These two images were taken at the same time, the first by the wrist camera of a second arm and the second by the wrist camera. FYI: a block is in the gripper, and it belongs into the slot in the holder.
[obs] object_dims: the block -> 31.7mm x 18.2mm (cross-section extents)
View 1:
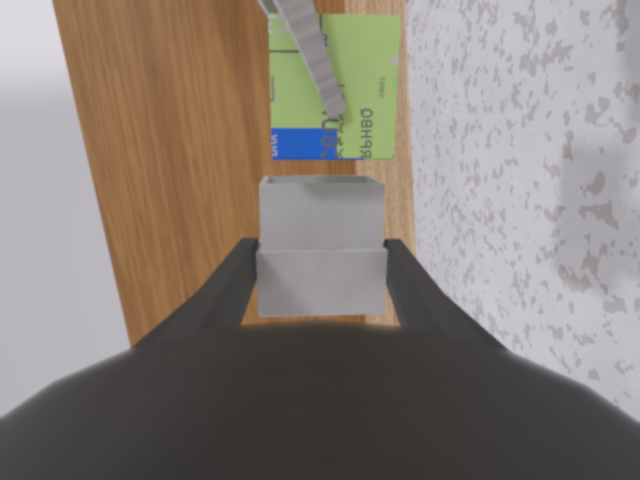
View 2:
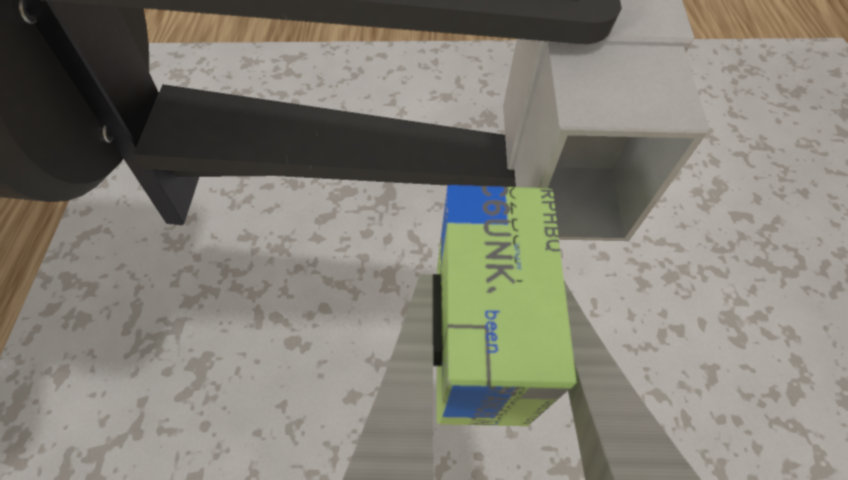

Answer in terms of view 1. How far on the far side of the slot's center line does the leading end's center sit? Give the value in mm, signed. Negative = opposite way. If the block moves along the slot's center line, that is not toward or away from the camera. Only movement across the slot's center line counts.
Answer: -23.0

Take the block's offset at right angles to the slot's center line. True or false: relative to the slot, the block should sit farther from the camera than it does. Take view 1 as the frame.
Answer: True

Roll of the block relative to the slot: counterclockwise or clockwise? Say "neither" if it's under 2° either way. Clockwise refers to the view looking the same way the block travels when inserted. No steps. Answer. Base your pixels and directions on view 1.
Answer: neither

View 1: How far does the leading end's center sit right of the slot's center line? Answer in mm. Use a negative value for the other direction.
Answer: 3.3

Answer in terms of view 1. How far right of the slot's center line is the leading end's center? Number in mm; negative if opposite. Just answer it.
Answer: 3.3

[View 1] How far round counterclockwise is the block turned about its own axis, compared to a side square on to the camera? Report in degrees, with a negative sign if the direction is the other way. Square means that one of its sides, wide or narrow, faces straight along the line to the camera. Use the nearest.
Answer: 4.3

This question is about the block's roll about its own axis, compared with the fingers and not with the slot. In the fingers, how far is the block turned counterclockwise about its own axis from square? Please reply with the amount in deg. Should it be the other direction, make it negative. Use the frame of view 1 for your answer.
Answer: -1.3
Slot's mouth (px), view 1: [319, 179]
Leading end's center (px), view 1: [330, 158]
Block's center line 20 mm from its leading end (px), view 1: [331, 82]
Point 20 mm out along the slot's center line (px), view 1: [320, 118]
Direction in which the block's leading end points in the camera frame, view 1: [0.00, 0.97, 0.25]
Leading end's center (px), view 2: [487, 230]
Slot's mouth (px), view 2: [600, 194]
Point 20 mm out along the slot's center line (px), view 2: [615, 284]
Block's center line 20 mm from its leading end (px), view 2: [491, 326]
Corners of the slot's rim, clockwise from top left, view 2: [567, 135], [695, 138], [624, 238], [529, 236]
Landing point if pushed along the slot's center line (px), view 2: [485, 195]
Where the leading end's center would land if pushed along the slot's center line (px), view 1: [330, 187]
